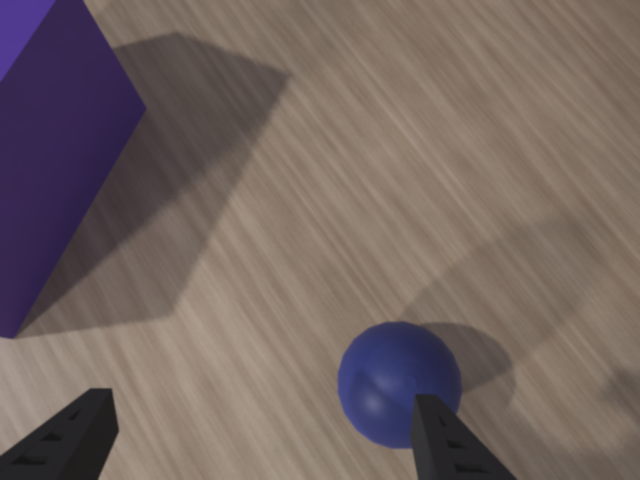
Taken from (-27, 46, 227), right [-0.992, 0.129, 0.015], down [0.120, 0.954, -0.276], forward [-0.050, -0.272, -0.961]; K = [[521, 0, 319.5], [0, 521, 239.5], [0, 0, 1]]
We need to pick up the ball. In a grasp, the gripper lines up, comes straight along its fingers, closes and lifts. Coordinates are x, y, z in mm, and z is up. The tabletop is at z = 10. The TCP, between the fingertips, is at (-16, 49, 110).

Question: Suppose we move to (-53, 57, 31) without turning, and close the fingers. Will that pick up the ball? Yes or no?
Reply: Yes

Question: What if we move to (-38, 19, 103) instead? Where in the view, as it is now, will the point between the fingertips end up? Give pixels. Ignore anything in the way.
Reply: (347, 270)

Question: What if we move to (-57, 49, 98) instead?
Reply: (441, 387)

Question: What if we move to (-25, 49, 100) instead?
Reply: (307, 405)

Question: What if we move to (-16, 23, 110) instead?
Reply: (252, 291)

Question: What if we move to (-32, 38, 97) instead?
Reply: (330, 353)

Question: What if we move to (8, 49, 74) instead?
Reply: (188, 419)

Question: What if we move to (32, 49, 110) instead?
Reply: (35, 444)
